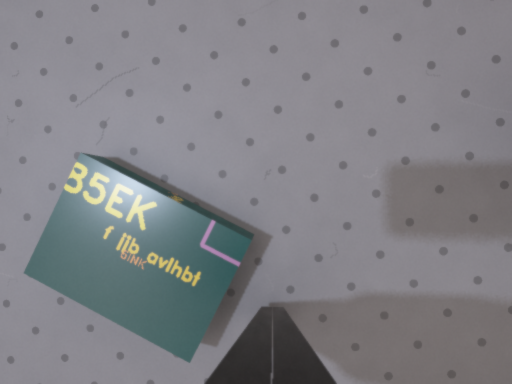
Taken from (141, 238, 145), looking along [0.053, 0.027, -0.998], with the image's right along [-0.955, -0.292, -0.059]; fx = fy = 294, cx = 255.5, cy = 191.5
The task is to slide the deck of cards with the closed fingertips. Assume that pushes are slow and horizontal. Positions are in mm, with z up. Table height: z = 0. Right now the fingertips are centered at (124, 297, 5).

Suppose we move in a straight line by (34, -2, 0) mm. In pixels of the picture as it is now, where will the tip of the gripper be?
(206, 291)

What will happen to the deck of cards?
It slides along with almost no turn.

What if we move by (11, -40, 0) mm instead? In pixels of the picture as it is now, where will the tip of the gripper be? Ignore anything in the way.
(274, 229)
